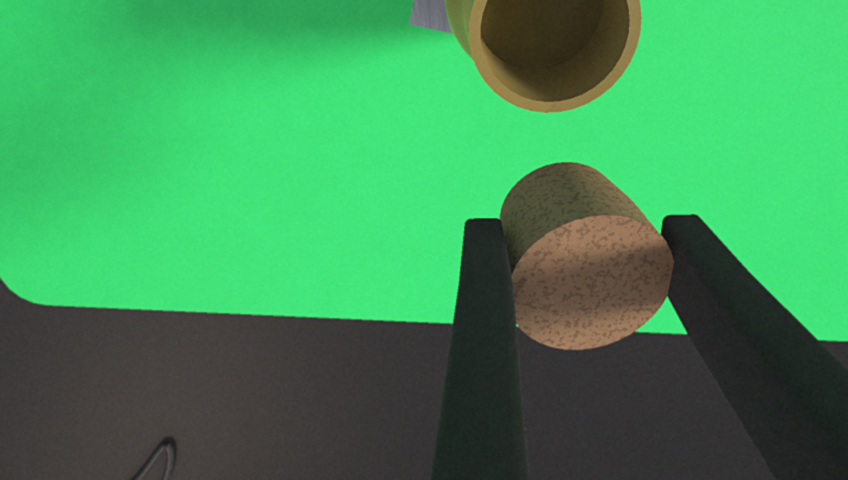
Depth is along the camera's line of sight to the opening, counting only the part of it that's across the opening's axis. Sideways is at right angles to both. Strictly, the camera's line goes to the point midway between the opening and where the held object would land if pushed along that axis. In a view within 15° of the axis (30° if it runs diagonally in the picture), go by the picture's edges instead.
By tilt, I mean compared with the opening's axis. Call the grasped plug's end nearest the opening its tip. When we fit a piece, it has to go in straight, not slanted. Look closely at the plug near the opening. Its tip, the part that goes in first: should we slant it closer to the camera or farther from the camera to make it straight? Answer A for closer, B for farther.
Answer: B

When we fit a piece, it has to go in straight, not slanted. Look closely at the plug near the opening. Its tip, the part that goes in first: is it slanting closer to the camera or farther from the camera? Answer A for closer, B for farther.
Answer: A

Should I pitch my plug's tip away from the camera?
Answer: Yes.

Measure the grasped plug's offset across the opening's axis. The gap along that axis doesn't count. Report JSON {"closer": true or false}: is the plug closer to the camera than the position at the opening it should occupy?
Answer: {"closer": false}

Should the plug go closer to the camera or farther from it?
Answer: Closer

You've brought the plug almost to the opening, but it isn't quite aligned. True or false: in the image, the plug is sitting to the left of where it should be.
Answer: True

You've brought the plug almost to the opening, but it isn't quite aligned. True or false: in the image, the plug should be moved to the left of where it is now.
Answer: False

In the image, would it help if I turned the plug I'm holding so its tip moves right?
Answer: Yes

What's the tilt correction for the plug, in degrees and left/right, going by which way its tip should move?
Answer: 2° right
